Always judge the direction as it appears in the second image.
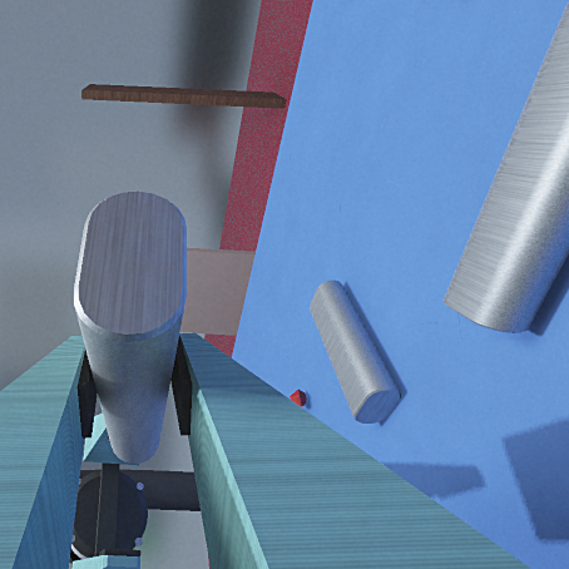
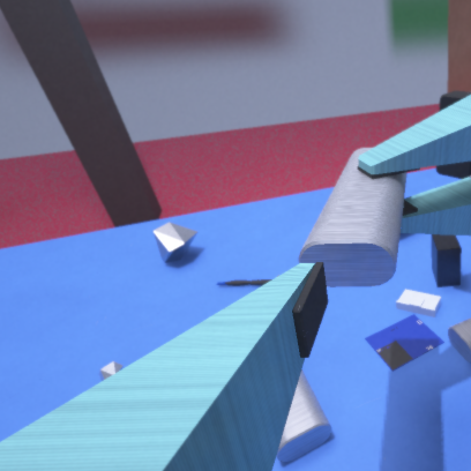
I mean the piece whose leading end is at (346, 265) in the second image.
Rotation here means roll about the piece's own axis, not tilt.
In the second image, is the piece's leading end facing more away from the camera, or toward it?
toward

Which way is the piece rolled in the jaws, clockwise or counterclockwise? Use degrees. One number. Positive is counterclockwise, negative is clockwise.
5.0
